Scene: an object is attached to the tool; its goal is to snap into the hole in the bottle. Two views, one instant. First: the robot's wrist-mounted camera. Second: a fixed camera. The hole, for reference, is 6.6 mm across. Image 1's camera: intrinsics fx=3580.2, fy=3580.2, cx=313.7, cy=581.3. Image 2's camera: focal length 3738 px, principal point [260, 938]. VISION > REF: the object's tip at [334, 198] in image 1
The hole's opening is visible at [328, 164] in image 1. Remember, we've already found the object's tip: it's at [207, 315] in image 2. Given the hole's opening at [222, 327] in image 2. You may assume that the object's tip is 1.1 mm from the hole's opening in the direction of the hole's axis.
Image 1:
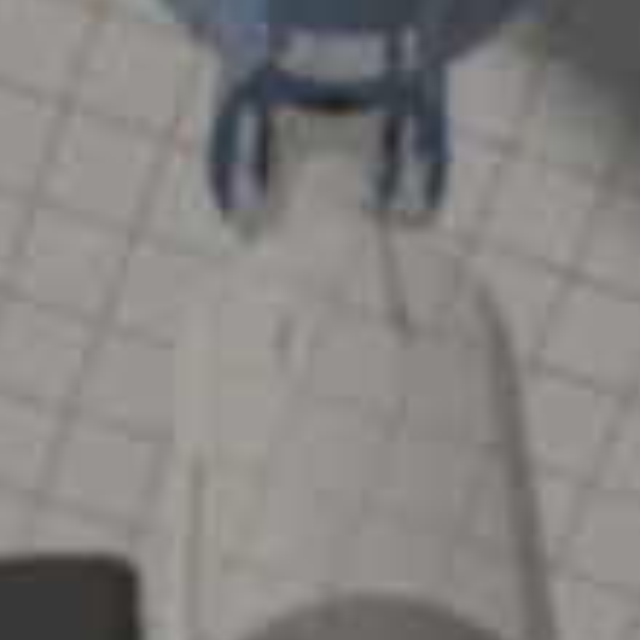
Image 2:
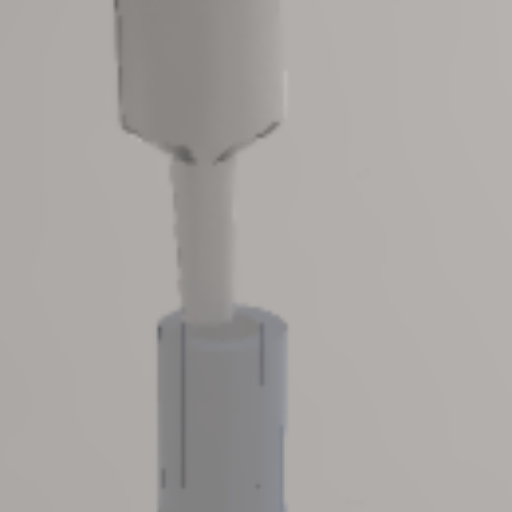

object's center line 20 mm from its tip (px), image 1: [346, 403]
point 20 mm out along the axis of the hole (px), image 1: [318, 357]
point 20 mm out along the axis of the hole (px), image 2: [222, 96]
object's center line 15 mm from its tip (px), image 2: [203, 145]
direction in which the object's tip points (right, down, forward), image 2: [0.02, 0.84, 0.54]
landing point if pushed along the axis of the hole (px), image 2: [207, 327]
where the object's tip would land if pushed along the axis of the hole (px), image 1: [335, 189]

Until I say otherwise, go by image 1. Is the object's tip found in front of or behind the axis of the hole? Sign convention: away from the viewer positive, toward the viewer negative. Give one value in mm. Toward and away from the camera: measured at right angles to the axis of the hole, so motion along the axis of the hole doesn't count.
1

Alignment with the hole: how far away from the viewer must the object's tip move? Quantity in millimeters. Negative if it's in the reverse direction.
-1

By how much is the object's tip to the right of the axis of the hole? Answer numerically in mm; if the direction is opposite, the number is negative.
0

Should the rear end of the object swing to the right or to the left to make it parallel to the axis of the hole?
left

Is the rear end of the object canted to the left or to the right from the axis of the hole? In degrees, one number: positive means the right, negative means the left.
2
